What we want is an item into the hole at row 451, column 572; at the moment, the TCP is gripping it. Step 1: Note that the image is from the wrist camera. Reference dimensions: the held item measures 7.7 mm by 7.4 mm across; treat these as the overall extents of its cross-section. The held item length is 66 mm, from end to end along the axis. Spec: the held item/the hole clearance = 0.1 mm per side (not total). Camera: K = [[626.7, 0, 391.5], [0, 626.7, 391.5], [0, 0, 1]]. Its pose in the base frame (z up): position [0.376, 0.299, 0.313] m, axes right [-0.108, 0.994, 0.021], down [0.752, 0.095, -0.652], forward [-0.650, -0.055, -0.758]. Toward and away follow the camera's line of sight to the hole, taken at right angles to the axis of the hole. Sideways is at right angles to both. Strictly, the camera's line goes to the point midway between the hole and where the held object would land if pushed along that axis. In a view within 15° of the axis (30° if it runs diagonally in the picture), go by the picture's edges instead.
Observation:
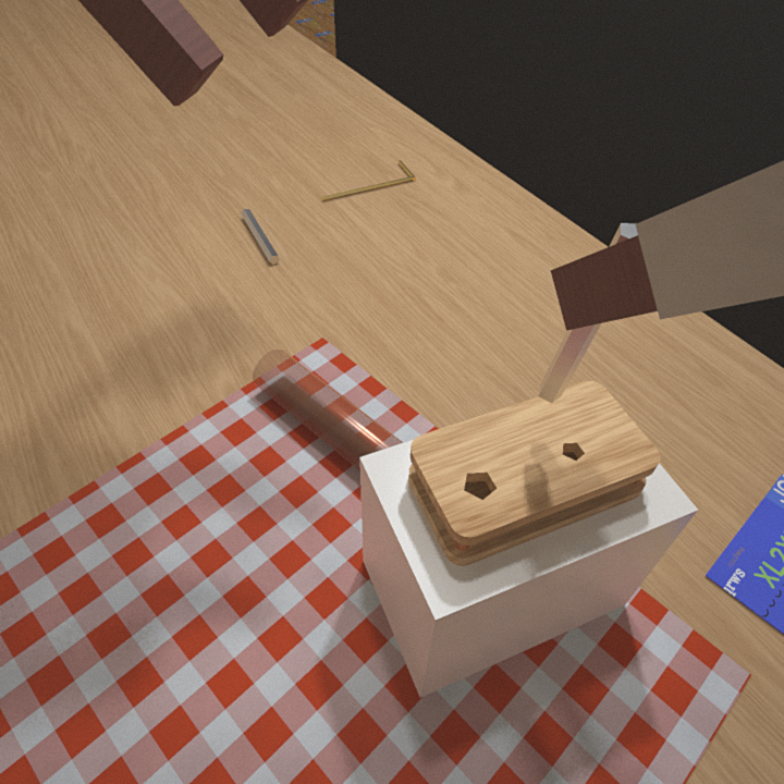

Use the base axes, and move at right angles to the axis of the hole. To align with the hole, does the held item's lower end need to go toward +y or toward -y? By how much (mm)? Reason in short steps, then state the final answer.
Move to the right ≈ 13.8 mm, along [0.32, 0.95, 0.00]
Move further from the camera ≈ -0.5 mm, along [-0.95, 0.32, 0.00]
y: 13.8 × 0.95 + -0.5 × 0.32 = 13.0 mm
=> 13.0 mm +y
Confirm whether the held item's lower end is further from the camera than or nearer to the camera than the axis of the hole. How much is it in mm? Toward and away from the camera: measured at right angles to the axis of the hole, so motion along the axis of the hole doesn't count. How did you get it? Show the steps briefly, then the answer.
Bottom at [548, 393], hole at [572, 451]
Gap along the axis ≈ 23.4 mm
Pushed straight in, it lands at [535, 436]
Its miss has a component of 1.1 px further from the camera
Scale that way ≈ 2.2 px/mm
Offset = 1.1 / 2.2 = 0.5 mm
=> 0.5 mm further
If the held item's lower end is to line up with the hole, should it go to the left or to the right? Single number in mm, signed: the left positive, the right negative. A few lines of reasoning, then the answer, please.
Bottom at [548, 393], hole at [572, 451]
Gap along the axis ≈ 23.4 mm
Pushed straight in, it lands at [535, 436]
Its miss has a component of 40.5 px to the left
Scale that way ≈ 2.93 px/mm
Offset = 40.5 / 2.93 = 13.8 mm
=> -13.8
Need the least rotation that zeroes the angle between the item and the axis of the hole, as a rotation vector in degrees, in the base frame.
[6, -3, 0]
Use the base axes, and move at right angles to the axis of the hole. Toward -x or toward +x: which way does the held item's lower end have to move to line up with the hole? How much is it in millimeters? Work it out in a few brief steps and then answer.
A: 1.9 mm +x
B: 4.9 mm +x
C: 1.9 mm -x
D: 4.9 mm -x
Move to the right ≈ 13.8 mm, along [0.32, 0.95, 0.00]
Move further from the camera ≈ -0.5 mm, along [-0.95, 0.32, 0.00]
x: 13.8 × 0.32 + -0.5 × -0.95 = 4.9 mm
=> B
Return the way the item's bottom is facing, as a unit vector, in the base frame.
[-0.05, -0.10, -0.99]
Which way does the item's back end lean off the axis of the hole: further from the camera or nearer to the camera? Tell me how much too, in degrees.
1 degree nearer
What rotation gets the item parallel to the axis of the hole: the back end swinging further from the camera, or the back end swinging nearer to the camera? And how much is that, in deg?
1 degree further
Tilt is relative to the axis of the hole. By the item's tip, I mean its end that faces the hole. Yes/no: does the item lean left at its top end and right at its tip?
no
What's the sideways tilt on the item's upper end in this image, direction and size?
Right, 7°
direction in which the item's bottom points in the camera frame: [-0.12, 0.60, 0.79]
